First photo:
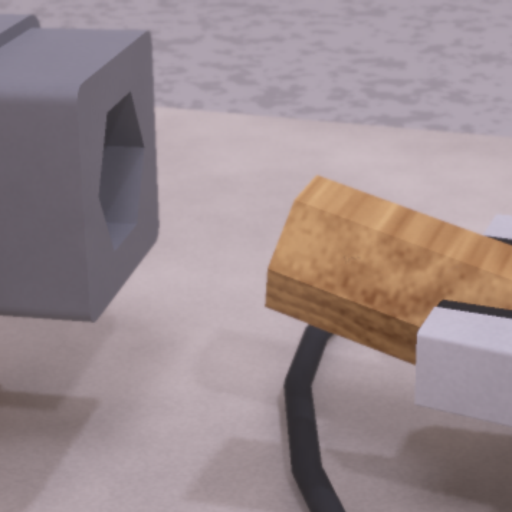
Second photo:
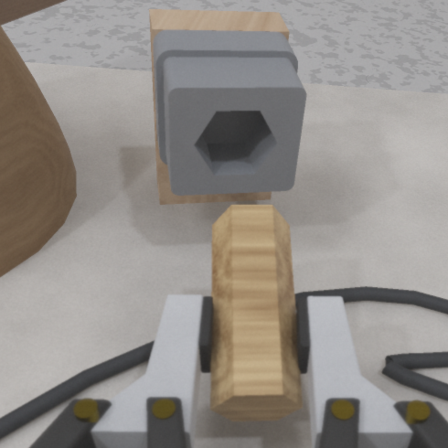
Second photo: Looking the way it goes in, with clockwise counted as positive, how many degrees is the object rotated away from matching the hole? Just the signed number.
-4

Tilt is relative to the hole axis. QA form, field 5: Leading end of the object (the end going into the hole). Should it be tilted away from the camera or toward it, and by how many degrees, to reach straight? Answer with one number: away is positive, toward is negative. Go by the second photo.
13°

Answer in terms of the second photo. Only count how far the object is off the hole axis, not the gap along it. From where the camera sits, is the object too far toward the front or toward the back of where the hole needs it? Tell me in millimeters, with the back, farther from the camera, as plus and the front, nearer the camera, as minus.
+9.4 mm

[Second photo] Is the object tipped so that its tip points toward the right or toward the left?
Its tip points toward the right.

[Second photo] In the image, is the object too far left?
Yes

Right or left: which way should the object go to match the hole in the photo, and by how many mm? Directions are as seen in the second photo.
Right, 2.3 mm
